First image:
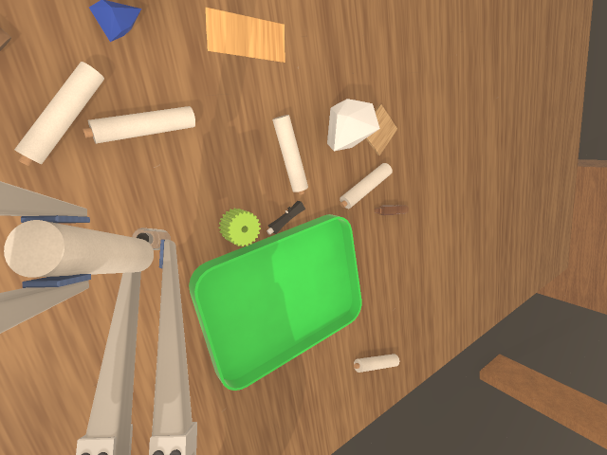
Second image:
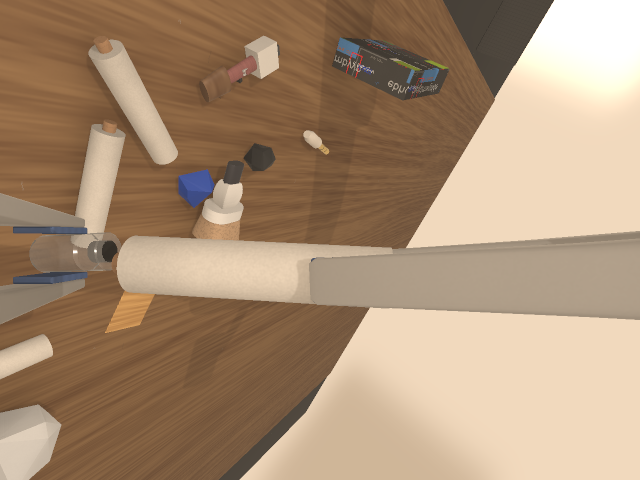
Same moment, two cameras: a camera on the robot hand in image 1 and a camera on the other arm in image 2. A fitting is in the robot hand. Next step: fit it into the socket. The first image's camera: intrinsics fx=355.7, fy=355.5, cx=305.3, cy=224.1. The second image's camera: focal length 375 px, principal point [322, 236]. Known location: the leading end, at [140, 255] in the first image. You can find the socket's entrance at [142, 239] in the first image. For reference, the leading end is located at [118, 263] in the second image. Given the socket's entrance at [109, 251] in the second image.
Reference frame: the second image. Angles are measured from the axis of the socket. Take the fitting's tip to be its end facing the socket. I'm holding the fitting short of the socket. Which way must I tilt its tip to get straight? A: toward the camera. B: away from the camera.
B
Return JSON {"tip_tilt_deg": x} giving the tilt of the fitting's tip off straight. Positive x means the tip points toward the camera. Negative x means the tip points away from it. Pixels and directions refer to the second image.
{"tip_tilt_deg": 3}
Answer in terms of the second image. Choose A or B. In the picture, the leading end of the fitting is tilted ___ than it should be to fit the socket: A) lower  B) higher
B
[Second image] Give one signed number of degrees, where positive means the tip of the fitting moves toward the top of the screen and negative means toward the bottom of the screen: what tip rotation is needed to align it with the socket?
-5
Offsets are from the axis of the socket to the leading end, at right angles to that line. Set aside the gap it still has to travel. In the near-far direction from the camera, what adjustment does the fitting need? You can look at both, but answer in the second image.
Move it farther from the camera.
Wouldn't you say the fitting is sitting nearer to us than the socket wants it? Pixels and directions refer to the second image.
Yes
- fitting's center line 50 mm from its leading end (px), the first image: [85, 251]
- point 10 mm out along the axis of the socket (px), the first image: [132, 238]
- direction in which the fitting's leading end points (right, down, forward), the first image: [-0.07, 0.11, 0.99]
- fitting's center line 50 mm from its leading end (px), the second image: [292, 272]
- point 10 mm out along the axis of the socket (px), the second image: [139, 250]
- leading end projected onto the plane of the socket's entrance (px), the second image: [90, 264]
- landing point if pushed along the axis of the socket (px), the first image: [148, 254]
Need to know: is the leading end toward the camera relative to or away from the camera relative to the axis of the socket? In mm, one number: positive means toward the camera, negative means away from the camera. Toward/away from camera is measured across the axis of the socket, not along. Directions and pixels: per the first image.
3.4
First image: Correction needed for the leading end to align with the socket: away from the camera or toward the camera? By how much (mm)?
away, 3.4 mm
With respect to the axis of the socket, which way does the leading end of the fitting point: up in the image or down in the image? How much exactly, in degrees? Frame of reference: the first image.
down, 3°
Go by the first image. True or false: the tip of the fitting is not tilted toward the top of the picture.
True
